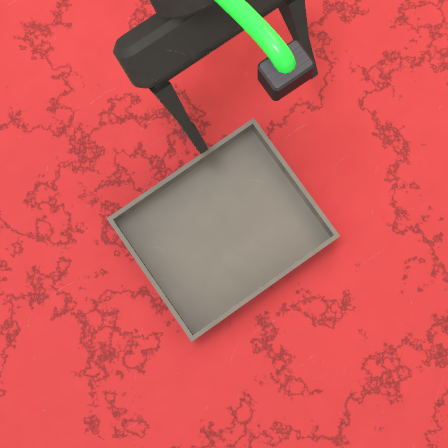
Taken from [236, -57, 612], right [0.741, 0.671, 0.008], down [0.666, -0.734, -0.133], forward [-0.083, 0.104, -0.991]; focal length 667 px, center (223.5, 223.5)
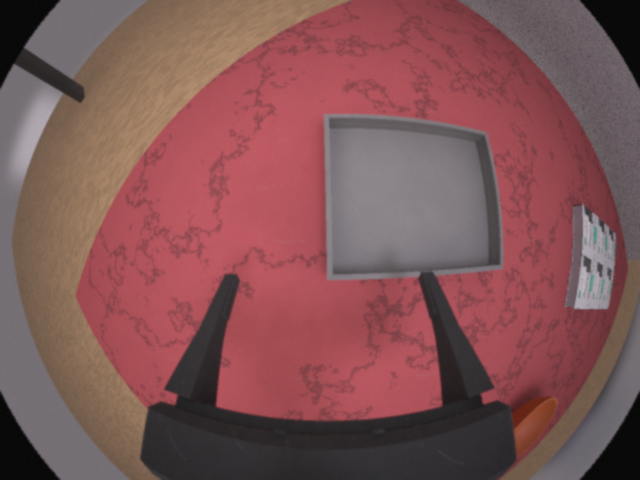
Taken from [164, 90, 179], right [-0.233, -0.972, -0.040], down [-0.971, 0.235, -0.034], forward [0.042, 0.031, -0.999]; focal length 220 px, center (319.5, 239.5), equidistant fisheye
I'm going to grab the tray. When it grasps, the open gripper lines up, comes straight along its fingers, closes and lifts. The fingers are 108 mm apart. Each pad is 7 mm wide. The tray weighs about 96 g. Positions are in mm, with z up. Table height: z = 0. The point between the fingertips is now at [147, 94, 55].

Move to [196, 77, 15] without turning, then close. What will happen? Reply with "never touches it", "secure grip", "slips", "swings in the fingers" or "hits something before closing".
secure grip
